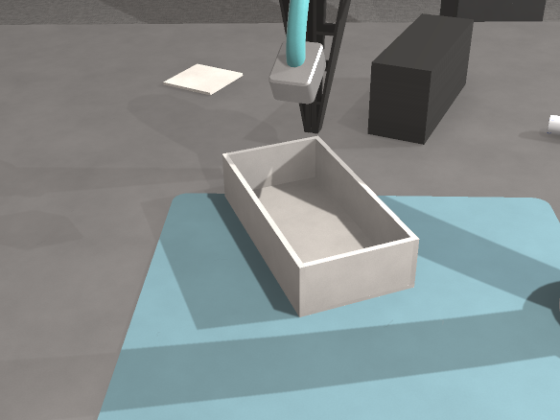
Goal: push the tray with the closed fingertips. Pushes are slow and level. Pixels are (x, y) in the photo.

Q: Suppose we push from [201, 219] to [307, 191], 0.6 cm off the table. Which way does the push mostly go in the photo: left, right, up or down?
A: right

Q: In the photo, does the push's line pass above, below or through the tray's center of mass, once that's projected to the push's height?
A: Above it

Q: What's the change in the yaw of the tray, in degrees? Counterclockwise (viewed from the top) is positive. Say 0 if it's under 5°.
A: -39
